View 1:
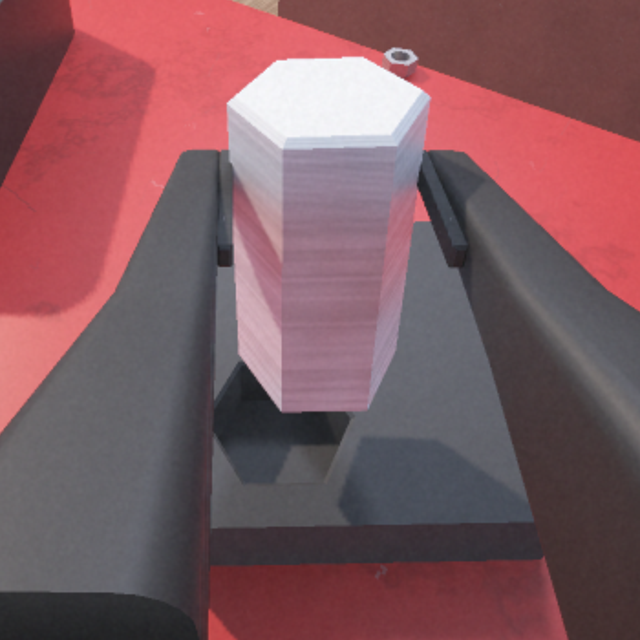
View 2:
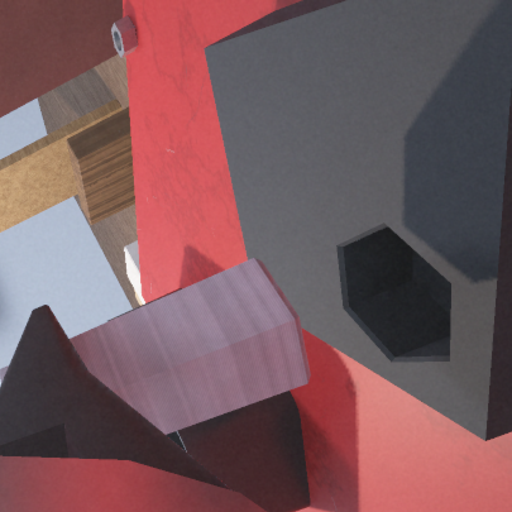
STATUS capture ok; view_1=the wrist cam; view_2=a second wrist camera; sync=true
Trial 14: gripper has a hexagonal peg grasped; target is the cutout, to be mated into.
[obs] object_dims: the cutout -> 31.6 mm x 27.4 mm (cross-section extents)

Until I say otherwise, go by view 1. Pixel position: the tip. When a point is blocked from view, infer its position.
(316, 356)
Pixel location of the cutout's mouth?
(279, 418)
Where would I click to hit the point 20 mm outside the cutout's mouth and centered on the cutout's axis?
(284, 365)
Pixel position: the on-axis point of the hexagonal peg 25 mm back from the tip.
(320, 262)
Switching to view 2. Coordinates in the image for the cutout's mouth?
(388, 298)
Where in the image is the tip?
(275, 319)
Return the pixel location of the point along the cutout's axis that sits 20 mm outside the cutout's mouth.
(292, 338)
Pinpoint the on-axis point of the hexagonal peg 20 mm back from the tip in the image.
(181, 356)
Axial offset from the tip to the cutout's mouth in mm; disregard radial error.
22.8 mm
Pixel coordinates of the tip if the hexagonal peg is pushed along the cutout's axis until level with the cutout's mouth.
(386, 271)
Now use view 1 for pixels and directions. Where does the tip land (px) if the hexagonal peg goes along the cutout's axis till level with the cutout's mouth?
(308, 417)
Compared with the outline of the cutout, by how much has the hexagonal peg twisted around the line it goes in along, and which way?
Clockwise, 1.6°.
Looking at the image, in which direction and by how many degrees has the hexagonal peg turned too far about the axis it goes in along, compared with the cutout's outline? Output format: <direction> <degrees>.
clockwise 1.6
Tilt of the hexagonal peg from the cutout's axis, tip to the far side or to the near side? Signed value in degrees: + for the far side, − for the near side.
-5.4
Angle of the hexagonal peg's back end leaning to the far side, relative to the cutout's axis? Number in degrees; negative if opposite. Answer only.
5.4
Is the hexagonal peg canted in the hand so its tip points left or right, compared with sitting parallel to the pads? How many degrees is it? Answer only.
2.3° right
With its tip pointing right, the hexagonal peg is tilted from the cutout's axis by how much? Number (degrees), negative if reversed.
3.5
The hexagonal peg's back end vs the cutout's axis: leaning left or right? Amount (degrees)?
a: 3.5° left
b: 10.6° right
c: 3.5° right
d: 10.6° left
a
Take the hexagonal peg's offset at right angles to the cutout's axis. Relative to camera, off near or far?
Far
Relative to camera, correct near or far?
Near
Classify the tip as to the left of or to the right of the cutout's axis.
Right
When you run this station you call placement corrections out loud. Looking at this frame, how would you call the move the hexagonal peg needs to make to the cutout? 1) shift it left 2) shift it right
1
